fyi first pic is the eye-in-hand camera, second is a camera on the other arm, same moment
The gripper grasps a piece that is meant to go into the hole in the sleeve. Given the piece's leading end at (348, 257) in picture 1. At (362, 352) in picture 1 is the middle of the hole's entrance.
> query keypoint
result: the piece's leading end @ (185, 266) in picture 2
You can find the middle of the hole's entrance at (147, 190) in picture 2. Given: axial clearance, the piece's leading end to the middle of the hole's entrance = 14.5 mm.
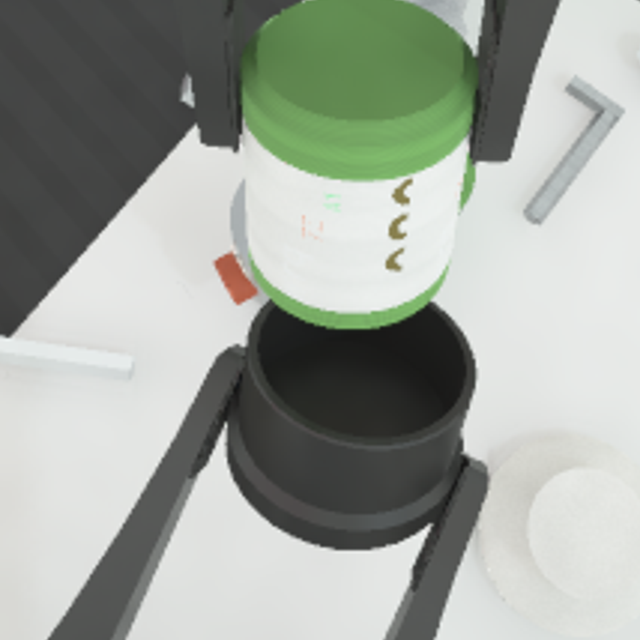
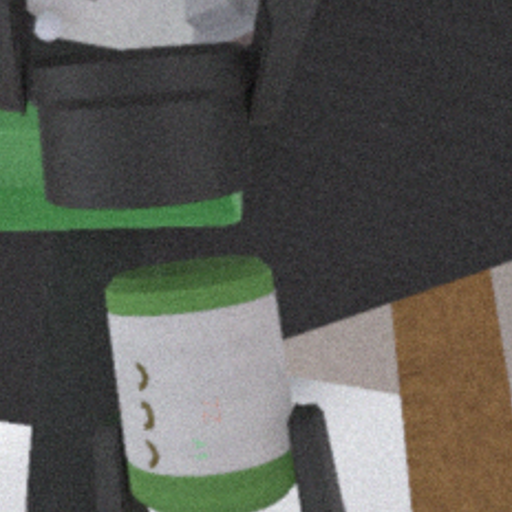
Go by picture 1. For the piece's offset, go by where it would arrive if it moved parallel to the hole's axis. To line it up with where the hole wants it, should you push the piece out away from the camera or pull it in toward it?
Pull in
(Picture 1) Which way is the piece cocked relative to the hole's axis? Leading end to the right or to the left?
right
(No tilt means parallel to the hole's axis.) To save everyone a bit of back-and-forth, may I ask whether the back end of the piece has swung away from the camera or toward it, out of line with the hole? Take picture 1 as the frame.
Toward
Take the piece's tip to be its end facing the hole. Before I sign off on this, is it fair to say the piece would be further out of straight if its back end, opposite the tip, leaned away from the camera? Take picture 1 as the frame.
No
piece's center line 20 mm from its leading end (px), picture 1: (354, 158)
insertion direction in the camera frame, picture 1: [-0.13, 0.80, 0.59]
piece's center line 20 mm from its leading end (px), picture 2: (202, 382)
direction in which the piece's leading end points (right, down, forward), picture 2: [-0.14, -0.98, 0.11]
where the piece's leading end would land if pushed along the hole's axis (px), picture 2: (179, 185)
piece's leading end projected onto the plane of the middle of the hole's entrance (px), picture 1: (335, 327)
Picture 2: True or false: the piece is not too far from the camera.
False
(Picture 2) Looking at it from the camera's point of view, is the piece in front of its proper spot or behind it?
behind
